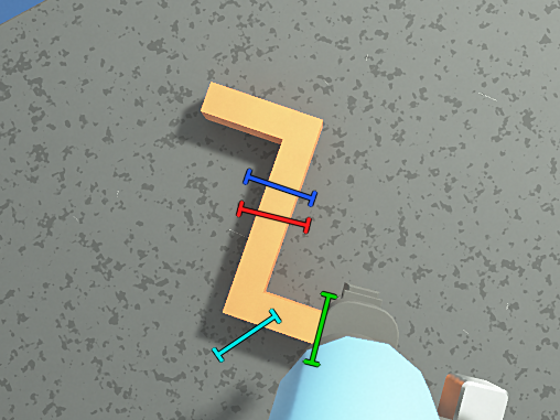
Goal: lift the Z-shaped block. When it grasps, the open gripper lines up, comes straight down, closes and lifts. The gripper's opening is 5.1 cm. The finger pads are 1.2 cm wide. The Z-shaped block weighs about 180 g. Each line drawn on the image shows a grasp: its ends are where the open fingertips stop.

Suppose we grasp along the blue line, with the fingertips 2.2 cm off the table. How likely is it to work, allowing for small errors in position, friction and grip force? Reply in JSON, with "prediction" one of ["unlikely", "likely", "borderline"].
{"prediction": "likely"}
